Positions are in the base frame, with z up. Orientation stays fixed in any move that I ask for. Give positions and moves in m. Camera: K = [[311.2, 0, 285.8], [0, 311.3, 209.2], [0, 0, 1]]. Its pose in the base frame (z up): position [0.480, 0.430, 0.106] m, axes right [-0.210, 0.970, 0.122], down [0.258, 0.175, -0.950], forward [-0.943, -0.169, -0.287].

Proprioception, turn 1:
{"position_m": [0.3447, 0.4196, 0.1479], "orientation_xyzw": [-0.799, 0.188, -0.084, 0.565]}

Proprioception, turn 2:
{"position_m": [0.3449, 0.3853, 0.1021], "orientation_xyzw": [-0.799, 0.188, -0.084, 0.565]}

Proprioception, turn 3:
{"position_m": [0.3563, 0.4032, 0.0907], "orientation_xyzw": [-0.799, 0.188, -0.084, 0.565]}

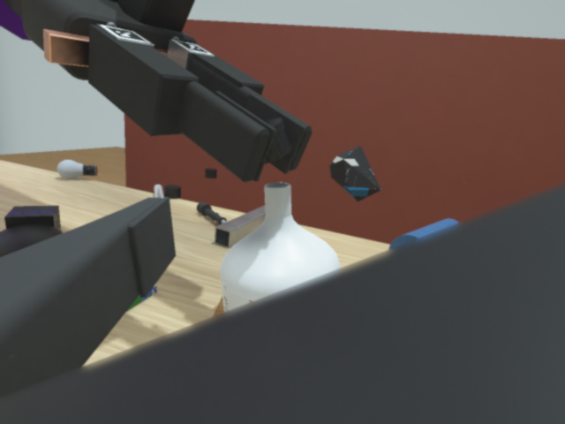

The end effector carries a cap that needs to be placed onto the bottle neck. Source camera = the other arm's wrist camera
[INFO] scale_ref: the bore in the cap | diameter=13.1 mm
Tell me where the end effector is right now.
[0.3563, 0.4032, 0.0907]
